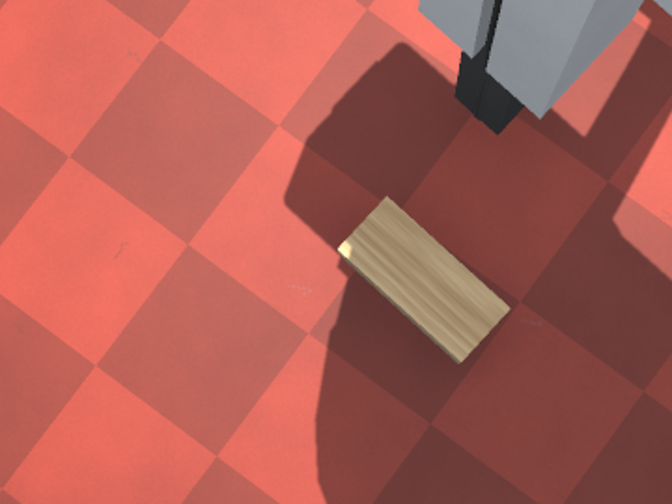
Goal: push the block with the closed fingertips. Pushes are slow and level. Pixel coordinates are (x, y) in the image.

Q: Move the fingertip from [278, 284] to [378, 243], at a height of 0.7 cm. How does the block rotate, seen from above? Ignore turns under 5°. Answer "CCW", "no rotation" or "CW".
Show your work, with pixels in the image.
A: In the image, it goes mostly right.
The center of mass is at [423, 281].
The push's line passes above the center of mass.
Pushing right, above the center of mass, turns it clockwise.
Answer: CW
